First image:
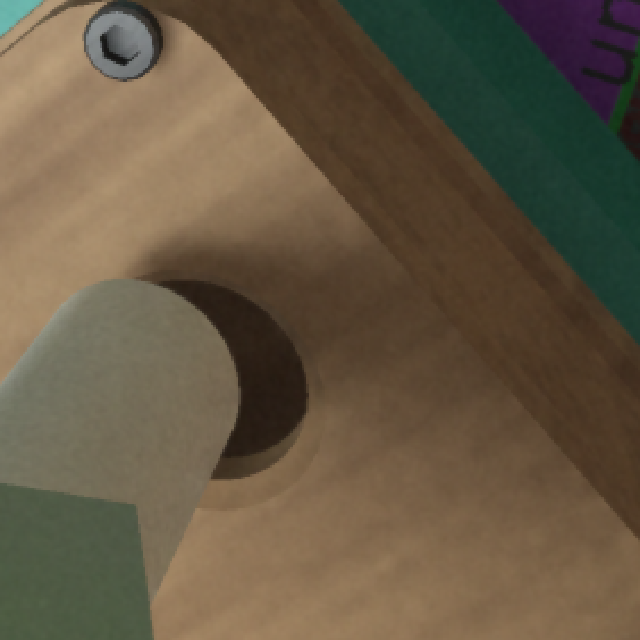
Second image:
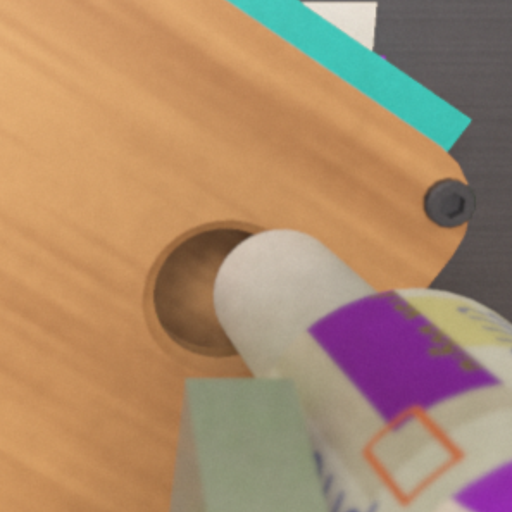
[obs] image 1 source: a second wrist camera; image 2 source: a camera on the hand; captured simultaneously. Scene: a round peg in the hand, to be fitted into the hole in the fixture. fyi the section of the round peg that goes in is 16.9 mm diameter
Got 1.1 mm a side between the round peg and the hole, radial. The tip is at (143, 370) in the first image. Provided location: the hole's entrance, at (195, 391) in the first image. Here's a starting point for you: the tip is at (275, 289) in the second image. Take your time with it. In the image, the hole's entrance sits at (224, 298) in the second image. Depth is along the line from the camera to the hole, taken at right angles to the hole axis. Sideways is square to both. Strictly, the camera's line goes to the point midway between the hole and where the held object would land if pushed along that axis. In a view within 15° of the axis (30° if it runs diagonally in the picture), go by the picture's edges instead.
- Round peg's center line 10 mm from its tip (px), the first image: (105, 432)
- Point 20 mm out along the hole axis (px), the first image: (138, 533)
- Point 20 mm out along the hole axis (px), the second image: (256, 359)
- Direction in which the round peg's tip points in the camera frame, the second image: [-0.05, -0.21, 0.98]
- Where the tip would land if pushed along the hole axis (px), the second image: (262, 269)
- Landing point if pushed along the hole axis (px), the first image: (164, 324)

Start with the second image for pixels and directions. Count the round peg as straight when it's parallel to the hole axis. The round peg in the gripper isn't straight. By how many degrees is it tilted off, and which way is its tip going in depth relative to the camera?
2°, tip away from the camera

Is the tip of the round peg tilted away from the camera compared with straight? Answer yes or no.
yes

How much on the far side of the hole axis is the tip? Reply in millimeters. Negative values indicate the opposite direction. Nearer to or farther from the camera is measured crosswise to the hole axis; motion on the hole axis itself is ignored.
-1.0

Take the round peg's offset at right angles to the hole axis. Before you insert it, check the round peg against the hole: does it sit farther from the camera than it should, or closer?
Closer

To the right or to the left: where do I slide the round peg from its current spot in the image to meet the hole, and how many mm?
To the left, 6.4 mm

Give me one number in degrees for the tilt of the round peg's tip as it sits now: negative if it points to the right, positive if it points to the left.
+3°

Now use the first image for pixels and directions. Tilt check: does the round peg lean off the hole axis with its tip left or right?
Right

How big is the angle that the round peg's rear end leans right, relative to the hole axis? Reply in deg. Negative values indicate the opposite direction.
-3

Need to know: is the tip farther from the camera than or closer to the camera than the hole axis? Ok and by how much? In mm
4.5 mm closer

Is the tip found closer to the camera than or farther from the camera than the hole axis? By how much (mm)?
4.5 mm closer
